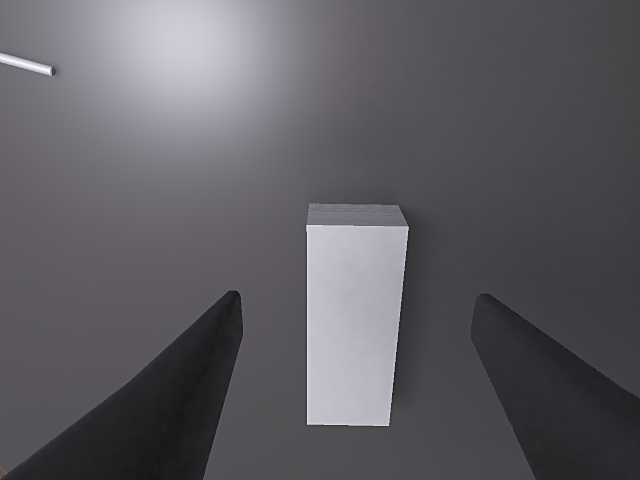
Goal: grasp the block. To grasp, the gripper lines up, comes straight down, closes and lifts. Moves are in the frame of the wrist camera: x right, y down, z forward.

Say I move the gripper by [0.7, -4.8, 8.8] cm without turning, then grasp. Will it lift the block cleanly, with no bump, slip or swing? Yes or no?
No

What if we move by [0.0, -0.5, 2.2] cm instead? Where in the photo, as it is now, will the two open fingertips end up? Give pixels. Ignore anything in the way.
[253, 287] and [451, 290]

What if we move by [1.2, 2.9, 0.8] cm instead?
[283, 398] and [500, 401]

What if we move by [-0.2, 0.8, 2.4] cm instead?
[247, 323] and [442, 326]

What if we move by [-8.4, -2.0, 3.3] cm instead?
[38, 244] and [221, 246]

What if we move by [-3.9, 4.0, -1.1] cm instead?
[96, 461] and [346, 465]

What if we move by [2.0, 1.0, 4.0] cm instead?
[309, 319] and [486, 322]

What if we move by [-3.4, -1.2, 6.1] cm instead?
[189, 263] and [346, 265]

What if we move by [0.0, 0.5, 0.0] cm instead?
[241, 329] and [472, 332]
